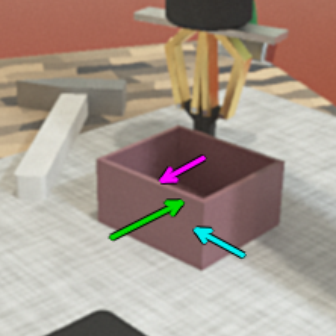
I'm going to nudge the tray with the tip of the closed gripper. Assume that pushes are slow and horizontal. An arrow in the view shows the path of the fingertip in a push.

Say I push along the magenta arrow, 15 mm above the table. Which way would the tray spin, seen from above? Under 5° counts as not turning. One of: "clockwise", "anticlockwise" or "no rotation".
anticlockwise
